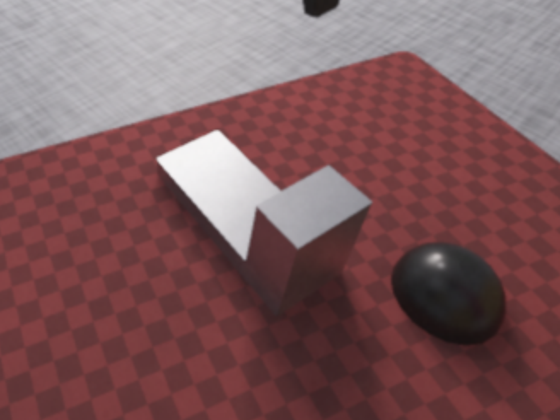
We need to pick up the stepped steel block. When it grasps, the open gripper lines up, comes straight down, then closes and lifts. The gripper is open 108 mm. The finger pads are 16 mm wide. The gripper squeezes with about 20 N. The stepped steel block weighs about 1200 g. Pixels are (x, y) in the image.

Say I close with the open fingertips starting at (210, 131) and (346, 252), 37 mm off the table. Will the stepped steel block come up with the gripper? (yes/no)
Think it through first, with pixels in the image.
Way in: clear.
The fingers overlap it by 26 mm from their tips.
Width at the pads: 28 mm
Once gripped, the pads press on it head-on.
Weight: about 1200 g
Center of mass: (266, 219), 28 mm horizontally from the middle of where it's gripped
The pads can hold that.
Answer: yes
